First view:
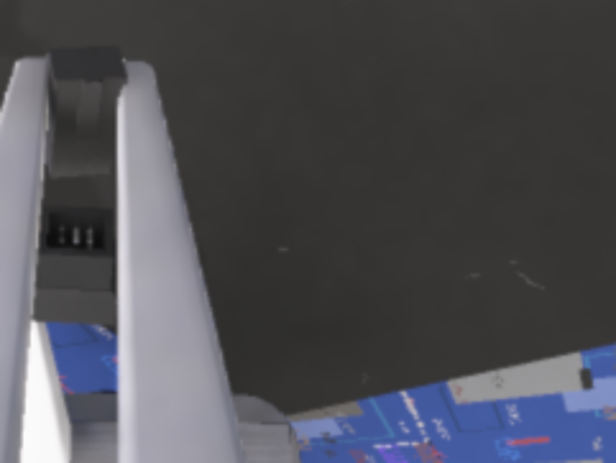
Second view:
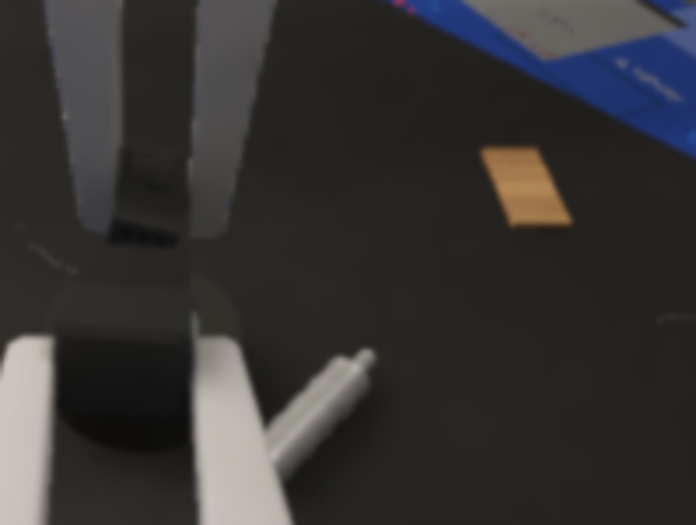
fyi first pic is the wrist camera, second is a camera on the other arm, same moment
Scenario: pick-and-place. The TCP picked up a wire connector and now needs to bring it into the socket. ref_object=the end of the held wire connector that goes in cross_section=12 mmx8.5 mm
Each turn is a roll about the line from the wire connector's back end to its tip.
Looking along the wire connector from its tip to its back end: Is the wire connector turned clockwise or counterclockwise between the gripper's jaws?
Clockwise
